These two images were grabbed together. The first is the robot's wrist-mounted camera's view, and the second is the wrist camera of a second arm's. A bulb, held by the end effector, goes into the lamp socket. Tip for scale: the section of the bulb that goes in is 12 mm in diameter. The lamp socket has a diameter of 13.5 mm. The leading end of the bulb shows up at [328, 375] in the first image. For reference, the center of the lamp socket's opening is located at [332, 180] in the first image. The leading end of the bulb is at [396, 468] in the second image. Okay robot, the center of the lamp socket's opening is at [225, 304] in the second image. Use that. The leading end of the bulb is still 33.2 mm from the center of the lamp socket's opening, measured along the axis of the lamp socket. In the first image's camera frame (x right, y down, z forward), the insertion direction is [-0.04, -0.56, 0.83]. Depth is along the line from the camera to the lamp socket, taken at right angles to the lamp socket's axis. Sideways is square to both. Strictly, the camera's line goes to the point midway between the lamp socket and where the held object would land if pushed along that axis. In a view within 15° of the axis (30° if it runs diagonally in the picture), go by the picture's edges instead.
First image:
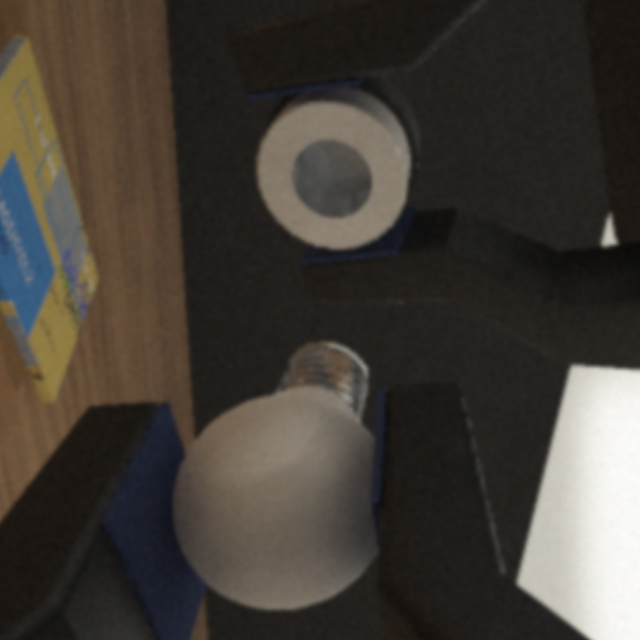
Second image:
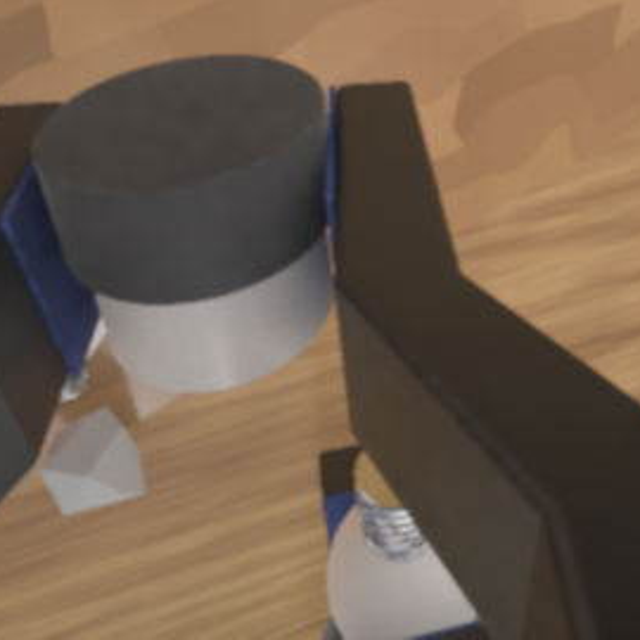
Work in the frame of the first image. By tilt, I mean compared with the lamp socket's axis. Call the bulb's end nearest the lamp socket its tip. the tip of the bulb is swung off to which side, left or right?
right

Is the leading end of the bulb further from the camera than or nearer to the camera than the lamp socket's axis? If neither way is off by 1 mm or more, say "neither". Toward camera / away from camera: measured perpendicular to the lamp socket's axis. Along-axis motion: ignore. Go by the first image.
further

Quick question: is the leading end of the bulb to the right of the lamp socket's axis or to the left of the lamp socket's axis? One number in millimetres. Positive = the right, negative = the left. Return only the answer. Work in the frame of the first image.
9

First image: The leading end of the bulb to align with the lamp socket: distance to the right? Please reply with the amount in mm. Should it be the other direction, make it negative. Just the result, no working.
-9
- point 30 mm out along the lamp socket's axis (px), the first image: [302, 249]
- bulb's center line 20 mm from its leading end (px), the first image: [298, 463]
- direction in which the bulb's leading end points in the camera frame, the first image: [0.00, -0.55, 0.83]
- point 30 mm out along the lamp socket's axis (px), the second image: [261, 473]
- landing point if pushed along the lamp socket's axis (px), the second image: [381, 285]
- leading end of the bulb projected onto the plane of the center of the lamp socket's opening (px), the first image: [353, 277]

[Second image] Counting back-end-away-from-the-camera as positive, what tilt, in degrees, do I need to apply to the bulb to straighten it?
-3 degrees

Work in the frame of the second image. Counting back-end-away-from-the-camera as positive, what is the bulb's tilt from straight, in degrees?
3 degrees
